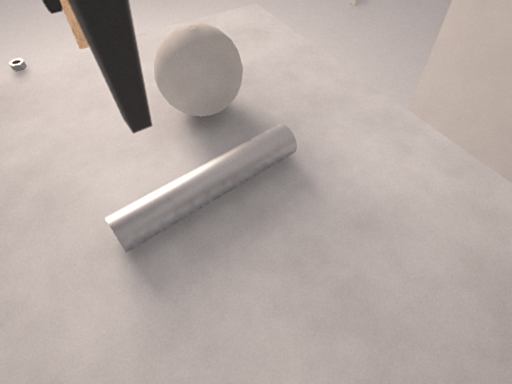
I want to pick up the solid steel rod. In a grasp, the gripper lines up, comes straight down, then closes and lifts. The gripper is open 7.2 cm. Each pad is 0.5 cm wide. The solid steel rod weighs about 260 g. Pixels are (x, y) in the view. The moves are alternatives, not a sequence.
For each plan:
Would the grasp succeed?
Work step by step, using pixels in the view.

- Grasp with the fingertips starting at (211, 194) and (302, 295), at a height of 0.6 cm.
Way in: a finger hits the solid steel rod at (200, 173).
Answer: No

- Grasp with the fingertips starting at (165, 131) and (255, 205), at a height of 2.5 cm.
Way in: clear.
Between the pads: nothing. They close 0.5 cm short of it.
Answer: No

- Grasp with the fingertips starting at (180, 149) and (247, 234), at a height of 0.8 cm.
Way in: clear.
The fingers overlap it by 1.1 cm from their tips.
Width at the pads: 1.9 cm
Once gripped, the pads press on it head-on.
Weight: about 260 g
Center of mass: (210, 181), 0.2 cm horizontally from the middle of where it's gripped
The pads can hold that.
Answer: Yes

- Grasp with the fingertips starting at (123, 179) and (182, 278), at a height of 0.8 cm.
Way in: clear.
The fingers overlap it by 1.2 cm from their tips.
Width at the pads: 1.9 cm
Once gripped, the pads press on it about 5° from head-on.
Weight: about 260 g
Center of mass: (210, 181), 3.8 cm horizontally from the middle of where it's gripped
The pads can hold that.
Answer: Yes

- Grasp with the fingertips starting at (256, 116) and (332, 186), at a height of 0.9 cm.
Way in: clear.
The fingers overlap it by 1.1 cm from their tips.
Width at the pads: 1.9 cm
Once gripped, the pads press on it head-on.
Weight: about 260 g
Center of mass: (210, 181), 5.4 cm horizontally from the middle of where it's gripped
The pads can hold that.
Answer: Yes

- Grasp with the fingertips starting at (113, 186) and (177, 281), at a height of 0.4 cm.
Way in: clear.
The fingers overlap it by 1.6 cm from their tips.
Width at the pads: 1.9 cm
Once gripped, the pads press on it head-on.
Weight: about 260 g
Center of mass: (210, 181), 4.2 cm horizontally from the middle of where it's gripped
The pads can hold that.
Answer: Yes

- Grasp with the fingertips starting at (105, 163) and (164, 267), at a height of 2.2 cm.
Way in: clear.
Between the pads: nothing. They close 0.2 cm short of it.
Answer: No
